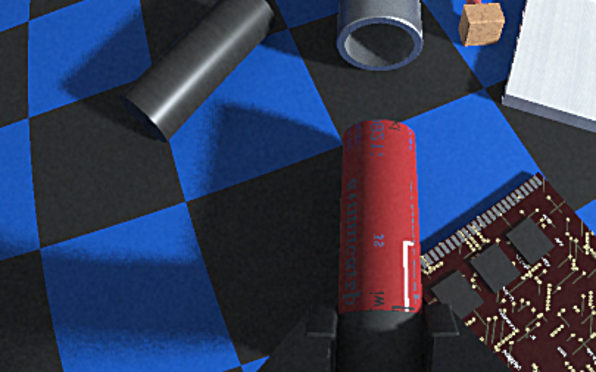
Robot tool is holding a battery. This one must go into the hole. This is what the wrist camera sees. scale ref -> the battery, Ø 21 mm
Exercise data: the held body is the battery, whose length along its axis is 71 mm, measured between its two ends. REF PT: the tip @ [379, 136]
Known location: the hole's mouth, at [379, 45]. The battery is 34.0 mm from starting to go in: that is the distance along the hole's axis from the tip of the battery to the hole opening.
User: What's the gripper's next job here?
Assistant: It's lined up and straight, so slide it straight in.
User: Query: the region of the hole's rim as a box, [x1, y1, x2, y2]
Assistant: [345, 23, 414, 66]
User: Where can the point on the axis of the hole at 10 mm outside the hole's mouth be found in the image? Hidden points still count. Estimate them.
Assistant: [379, 70]
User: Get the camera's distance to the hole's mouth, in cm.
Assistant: 17.2 cm
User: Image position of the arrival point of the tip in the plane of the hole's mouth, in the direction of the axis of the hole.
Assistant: [378, 46]
